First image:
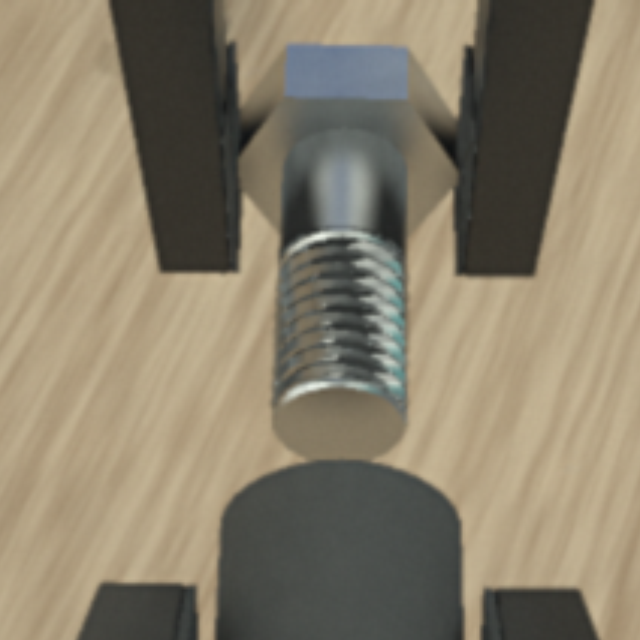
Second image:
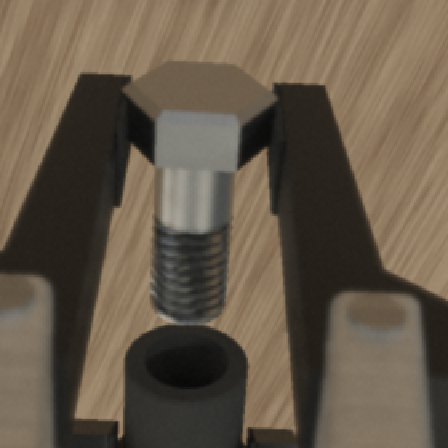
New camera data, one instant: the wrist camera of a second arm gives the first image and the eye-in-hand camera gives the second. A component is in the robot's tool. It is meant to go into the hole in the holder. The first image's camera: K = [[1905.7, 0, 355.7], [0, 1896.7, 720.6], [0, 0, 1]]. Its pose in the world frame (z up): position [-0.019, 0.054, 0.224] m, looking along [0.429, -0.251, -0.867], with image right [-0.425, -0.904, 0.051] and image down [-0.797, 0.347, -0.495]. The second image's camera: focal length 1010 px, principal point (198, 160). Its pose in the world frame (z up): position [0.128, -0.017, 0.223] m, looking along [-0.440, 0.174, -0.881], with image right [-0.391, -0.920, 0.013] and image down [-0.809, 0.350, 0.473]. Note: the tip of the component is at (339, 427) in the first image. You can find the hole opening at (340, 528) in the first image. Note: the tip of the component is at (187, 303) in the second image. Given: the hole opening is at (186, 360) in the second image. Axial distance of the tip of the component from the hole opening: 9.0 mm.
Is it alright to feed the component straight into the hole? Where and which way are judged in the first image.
Yes. It's lined up and straight, so guide it straight in.
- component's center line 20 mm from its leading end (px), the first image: (344, 216)
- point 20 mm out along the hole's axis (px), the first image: (343, 303)
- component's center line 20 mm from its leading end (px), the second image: (195, 168)
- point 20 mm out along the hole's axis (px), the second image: (192, 233)
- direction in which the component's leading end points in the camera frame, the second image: [-0.05, 0.87, 0.49]
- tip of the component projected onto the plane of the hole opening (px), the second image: (185, 357)
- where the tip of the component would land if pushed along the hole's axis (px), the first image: (337, 531)
